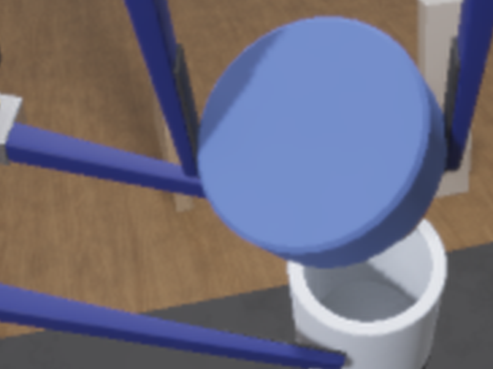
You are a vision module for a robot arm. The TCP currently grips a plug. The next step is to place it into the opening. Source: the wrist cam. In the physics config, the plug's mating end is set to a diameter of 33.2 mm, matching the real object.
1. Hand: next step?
Tilt the plug's back end 18° to the right and 18° away from the viewer, pivoting on its leading end. Move the plug 1.4 mm to the left. Then slide it straight in.
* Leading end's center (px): x=375, y=192
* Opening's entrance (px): x=367, y=262
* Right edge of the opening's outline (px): x=432, y=265
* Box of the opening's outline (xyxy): [301, 207, 432, 322]
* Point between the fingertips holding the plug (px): x=321, y=163
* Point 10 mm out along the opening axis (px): x=368, y=243
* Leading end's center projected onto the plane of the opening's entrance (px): x=372, y=263
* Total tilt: 25°
